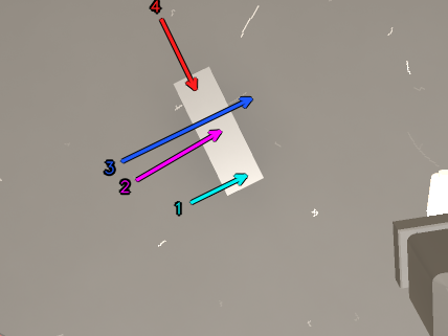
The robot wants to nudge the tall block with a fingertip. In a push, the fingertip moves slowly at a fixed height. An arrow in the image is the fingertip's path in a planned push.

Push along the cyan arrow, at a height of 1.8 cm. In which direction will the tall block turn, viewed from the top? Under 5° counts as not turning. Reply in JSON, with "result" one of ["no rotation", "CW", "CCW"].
{"result": "CCW"}
